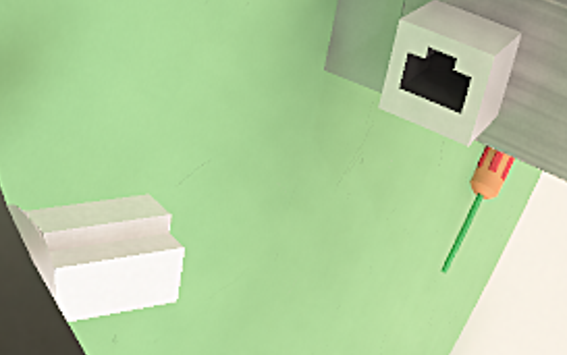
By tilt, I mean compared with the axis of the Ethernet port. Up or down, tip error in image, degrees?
Down 4°
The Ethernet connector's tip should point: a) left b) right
a
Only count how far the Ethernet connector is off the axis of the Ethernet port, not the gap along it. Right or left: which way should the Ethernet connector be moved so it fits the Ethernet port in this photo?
right
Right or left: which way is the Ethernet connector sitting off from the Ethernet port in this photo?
left
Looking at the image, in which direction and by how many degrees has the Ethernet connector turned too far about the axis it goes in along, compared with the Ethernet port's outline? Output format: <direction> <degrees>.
counterclockwise 5
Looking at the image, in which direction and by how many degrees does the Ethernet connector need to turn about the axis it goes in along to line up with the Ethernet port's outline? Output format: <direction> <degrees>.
clockwise 5
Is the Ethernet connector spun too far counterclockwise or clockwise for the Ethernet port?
Counterclockwise
